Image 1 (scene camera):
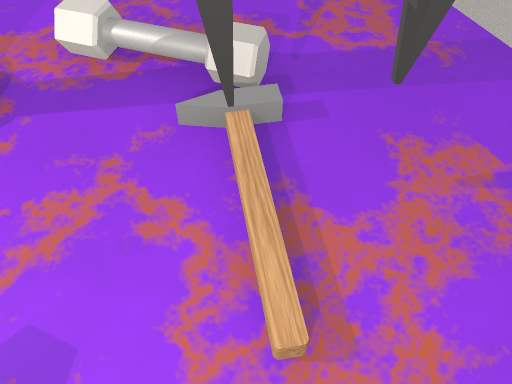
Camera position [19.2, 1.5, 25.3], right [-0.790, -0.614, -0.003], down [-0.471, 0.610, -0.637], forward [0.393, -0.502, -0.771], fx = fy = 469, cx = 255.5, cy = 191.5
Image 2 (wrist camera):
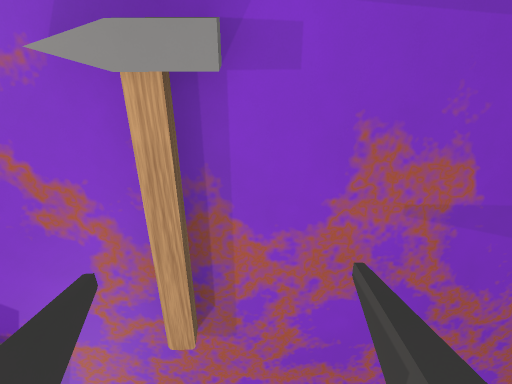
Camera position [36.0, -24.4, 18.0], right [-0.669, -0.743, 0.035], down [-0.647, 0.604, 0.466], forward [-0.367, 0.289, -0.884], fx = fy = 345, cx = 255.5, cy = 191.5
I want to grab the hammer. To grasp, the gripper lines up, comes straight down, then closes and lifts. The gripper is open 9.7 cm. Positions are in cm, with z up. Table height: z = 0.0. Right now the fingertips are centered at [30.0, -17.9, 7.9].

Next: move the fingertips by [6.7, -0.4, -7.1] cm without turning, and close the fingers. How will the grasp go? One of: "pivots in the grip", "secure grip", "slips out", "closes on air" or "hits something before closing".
secure grip

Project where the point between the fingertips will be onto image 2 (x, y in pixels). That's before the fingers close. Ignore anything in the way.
[141, 92]

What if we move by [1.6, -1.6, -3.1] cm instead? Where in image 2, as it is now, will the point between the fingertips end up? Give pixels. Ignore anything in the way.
[229, 184]

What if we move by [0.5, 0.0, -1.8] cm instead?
[218, 237]

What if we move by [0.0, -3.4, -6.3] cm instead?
[279, 154]

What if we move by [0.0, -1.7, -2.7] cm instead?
[255, 211]

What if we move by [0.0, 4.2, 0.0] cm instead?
[153, 328]

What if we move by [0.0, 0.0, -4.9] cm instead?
[229, 208]

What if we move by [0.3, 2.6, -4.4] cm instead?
[188, 239]
